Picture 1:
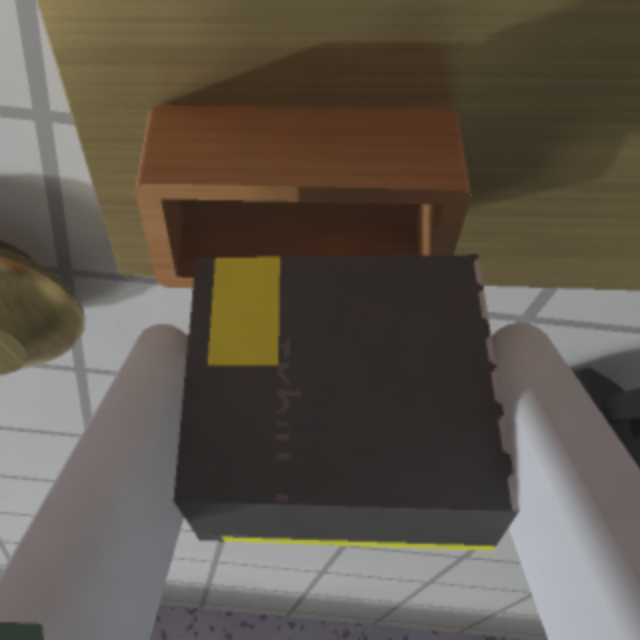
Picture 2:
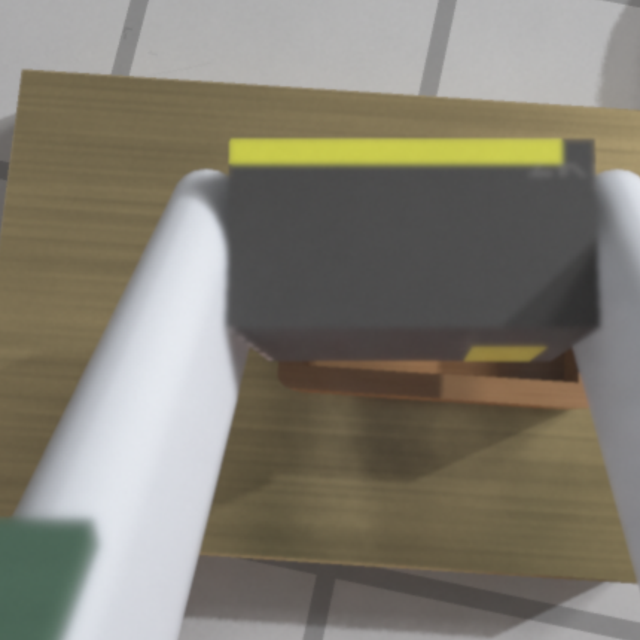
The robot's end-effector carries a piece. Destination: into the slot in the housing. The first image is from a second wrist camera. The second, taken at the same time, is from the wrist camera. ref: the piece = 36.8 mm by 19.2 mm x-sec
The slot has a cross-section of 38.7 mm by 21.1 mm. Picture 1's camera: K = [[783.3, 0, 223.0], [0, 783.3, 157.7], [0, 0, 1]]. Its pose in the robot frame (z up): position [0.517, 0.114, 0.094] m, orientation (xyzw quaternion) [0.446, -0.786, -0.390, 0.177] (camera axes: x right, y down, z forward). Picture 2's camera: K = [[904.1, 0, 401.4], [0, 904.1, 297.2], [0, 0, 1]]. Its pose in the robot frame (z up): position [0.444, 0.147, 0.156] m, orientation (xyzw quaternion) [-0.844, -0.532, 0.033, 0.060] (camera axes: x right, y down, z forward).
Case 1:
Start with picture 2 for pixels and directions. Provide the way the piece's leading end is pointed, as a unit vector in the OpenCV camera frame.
[0.00, 0.17, 0.98]

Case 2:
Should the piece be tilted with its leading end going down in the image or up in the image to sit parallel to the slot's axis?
up

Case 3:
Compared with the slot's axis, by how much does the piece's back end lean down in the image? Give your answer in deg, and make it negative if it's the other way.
-2.1

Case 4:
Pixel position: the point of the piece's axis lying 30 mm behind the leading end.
[412, 233]

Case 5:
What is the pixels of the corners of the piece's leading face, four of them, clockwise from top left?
[273, 218], [546, 218], [550, 360], [269, 360]

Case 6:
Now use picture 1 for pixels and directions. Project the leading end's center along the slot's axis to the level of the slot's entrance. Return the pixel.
[333, 245]

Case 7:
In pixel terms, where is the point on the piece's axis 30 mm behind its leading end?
[341, 519]

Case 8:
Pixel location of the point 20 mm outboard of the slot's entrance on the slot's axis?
[296, 371]

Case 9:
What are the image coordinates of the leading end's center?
[334, 291]

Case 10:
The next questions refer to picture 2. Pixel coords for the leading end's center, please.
[409, 288]

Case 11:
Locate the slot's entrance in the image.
[445, 299]

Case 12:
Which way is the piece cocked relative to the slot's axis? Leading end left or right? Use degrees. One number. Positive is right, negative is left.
0.5

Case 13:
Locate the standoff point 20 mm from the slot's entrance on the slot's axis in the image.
[454, 276]

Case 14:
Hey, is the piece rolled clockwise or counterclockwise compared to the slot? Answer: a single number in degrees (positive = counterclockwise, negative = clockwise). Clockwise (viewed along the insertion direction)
3.8

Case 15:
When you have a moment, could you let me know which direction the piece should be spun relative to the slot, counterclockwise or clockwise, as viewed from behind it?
Clockwise

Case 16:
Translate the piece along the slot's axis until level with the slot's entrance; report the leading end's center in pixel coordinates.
[408, 296]

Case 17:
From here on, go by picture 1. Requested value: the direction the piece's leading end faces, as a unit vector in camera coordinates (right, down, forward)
[0.06, -0.79, 0.61]

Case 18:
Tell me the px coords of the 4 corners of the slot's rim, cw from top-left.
[160, 198], [443, 204], [422, 284], [176, 277]

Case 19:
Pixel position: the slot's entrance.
[298, 244]
